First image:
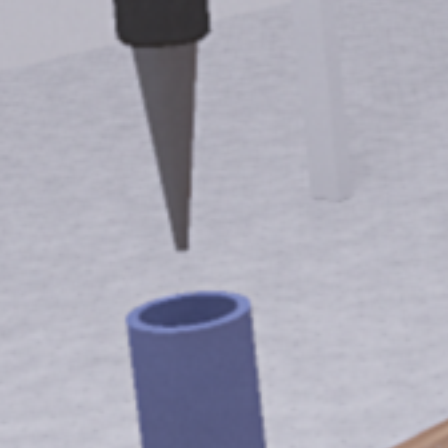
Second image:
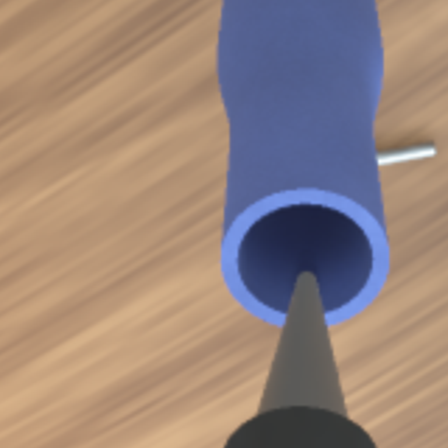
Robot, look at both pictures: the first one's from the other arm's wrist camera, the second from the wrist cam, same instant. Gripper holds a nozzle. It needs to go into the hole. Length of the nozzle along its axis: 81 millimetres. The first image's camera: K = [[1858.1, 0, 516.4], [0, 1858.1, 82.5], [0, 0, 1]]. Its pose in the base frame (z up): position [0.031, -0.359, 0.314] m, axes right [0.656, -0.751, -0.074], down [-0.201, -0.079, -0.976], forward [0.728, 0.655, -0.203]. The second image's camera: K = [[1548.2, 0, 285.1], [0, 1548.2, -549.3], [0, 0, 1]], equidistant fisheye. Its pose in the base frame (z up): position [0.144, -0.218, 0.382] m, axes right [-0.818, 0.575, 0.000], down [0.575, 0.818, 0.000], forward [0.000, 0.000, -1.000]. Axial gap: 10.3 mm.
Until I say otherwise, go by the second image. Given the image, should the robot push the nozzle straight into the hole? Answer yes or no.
No. Shift the nozzle 3.6 mm farther from the camera. Then guide it straight in.
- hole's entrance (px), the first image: (188, 310)
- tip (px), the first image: (182, 250)
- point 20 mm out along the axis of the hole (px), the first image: (173, 180)
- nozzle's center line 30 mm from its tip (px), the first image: (164, 47)
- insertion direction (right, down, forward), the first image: [0.07, 0.98, 0.20]
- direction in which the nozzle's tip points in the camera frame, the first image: [0.05, 0.98, 0.18]
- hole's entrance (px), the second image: (305, 260)
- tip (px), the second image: (306, 279)
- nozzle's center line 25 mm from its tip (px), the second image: (302, 420)
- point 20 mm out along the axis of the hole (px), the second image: (307, 357)
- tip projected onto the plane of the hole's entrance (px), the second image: (305, 233)
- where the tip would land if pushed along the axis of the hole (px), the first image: (190, 317)
